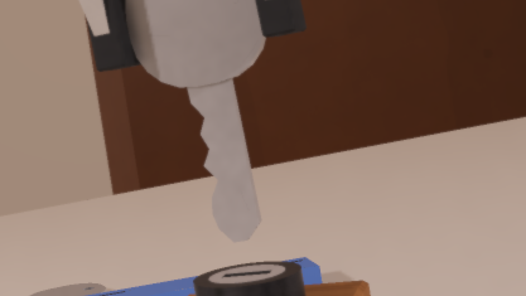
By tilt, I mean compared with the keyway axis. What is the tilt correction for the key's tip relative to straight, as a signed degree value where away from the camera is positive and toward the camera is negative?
+3°
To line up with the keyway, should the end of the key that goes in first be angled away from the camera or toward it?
away
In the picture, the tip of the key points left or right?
right
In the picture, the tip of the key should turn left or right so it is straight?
left
